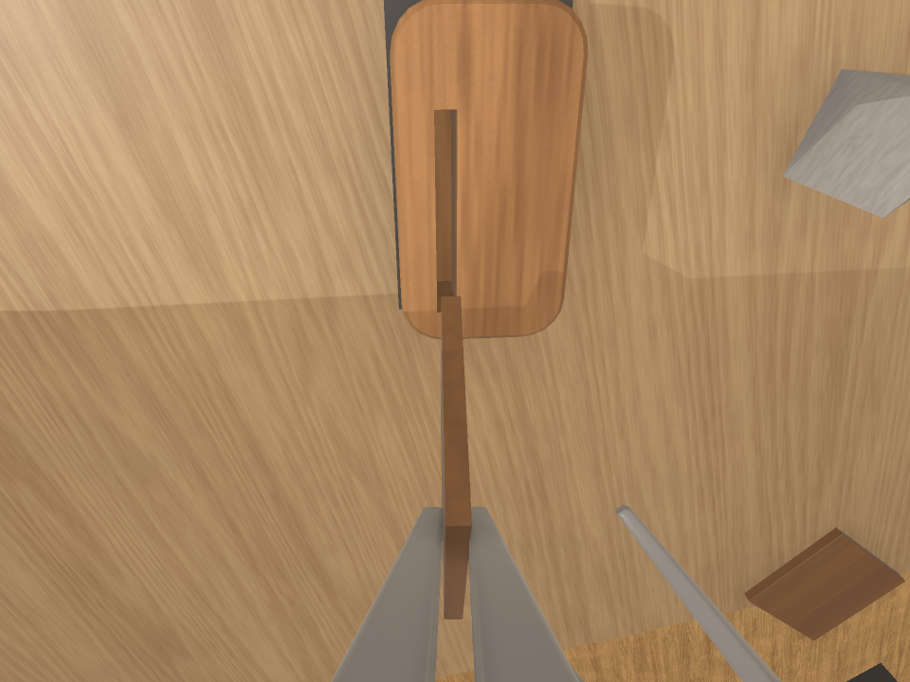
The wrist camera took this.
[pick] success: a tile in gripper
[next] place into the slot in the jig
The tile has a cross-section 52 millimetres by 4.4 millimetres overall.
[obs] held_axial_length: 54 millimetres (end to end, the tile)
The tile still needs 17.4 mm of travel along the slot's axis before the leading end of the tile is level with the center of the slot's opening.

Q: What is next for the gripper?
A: Swing the tile's tail end 5 degrees right and 20 degrees closer to the camera, pivoting on its leading end. Move the tile 5 mm right and 33 mm closer to the camera. Then push it straight in.
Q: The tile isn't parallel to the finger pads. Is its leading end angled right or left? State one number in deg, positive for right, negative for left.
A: -2
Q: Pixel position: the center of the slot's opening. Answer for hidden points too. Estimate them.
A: [446, 219]
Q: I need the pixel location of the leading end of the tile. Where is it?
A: [449, 367]
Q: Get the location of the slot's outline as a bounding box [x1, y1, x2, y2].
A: [434, 109, 457, 312]
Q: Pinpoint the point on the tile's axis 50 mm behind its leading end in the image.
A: [455, 559]
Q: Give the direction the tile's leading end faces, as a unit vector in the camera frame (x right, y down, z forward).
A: [-0.03, -0.76, 0.65]
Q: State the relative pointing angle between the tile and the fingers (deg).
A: 49 degrees
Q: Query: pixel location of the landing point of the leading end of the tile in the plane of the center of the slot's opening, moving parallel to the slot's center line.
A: [445, 335]
